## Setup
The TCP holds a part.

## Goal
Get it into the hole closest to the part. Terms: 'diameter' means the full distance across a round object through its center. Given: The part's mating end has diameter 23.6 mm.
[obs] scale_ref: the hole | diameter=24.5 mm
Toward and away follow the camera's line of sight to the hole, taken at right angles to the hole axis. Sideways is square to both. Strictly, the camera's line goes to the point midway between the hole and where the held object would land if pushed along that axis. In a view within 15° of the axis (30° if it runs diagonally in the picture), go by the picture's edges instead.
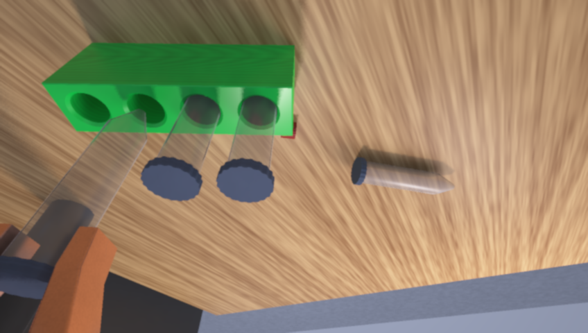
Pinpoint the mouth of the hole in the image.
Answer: (145, 111)

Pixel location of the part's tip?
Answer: (140, 112)

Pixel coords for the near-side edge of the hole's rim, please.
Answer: (152, 100)

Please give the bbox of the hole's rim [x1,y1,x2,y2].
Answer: [125, 95, 164, 125]

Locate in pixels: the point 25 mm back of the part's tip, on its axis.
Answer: (124, 137)

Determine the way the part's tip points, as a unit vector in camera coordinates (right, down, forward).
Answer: [0.03, -0.72, 0.69]

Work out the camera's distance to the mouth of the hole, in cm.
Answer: 21.3 cm

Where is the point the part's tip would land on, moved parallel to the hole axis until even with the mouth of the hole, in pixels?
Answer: (142, 110)

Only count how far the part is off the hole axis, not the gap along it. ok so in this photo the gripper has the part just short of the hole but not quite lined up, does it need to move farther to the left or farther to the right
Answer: farther to the right

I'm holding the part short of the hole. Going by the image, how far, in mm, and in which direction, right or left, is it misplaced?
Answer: 1.6 mm, left

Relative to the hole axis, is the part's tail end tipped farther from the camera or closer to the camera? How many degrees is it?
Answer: 0.0°
